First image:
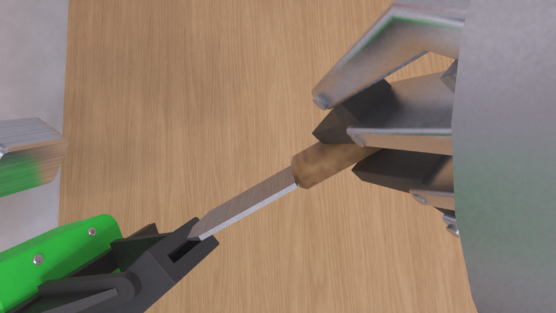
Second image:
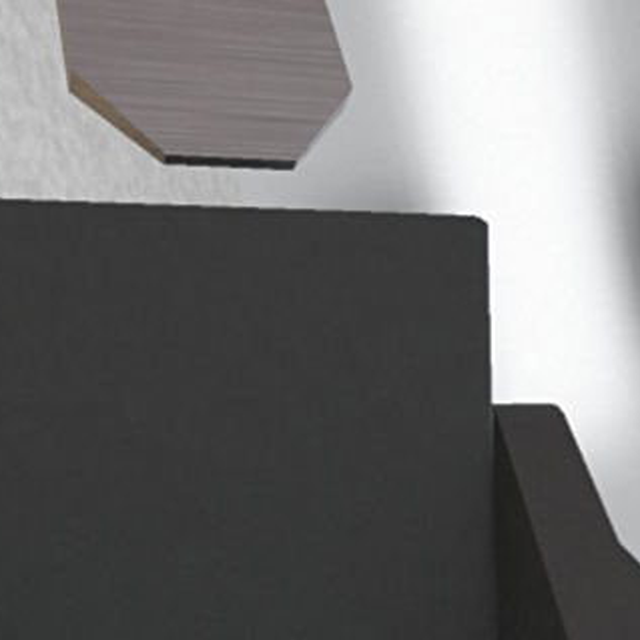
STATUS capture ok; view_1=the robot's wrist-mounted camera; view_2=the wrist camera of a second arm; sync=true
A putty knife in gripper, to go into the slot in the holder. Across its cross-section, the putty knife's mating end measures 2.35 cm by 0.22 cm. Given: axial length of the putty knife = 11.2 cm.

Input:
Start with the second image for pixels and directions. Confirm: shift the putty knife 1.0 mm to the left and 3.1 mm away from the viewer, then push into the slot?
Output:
No. Swing the putty knife's back end 12° to the right and 13° toward the viewer, pivoting on its tip. Roll it 15° clockwise, as seen from its back end. Then make that move, and guide it straight in.

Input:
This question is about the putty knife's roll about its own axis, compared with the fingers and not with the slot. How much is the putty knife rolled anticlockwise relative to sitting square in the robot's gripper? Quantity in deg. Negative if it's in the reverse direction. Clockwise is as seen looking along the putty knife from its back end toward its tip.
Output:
1
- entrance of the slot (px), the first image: [187, 246]
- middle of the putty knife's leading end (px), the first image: [190, 233]
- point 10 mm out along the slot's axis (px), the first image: [200, 233]
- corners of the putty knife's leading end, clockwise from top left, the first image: [192, 226], [194, 228], [188, 240], [187, 238]
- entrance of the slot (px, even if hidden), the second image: [213, 261]
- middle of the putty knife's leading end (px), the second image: [231, 162]
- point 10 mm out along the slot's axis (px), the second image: [219, 149]
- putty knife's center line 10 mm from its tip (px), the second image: [210, 72]
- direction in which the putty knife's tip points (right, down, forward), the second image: [0.16, 0.87, -0.46]
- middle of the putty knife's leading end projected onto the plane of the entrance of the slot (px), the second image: [227, 243]
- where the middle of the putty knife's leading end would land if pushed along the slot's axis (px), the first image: [181, 241]

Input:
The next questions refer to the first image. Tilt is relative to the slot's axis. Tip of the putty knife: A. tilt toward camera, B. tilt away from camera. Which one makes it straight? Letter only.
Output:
B
